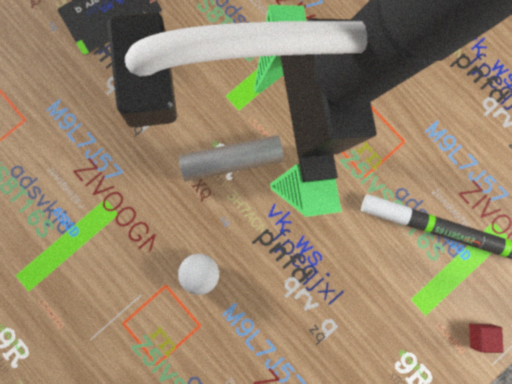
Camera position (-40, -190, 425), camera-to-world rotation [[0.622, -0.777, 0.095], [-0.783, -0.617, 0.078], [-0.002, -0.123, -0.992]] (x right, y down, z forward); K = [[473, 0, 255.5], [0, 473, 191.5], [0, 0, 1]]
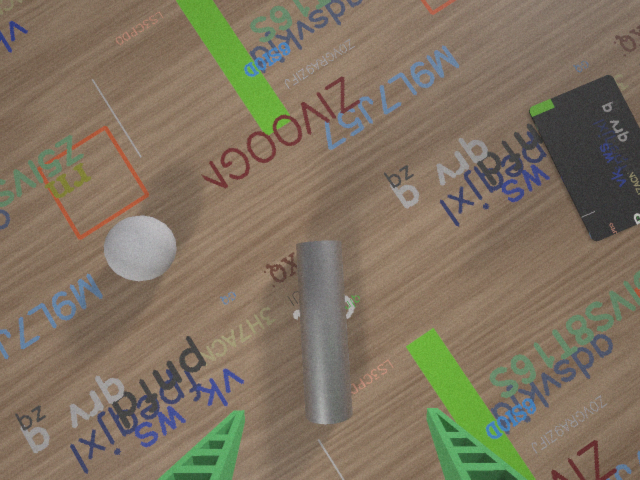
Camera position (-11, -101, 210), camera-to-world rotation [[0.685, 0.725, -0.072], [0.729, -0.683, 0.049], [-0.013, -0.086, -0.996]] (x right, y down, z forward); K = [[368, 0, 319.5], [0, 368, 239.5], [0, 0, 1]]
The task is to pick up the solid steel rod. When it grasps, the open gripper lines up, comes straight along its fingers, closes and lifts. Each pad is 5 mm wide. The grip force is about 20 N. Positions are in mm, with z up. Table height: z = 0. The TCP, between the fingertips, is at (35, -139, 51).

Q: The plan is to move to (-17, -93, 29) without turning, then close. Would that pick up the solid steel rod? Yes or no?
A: No

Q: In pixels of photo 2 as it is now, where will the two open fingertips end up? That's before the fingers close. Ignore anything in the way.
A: (250, 252) and (404, 249)

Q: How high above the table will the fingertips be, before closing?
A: 29 mm

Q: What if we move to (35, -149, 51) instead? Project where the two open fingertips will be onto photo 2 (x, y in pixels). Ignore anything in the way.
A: (226, 433) and (408, 431)

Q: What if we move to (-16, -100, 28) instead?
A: (243, 263) and (396, 260)

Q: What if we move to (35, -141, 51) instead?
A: (241, 418) and (423, 416)

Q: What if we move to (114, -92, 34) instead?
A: (444, 460) and (612, 458)
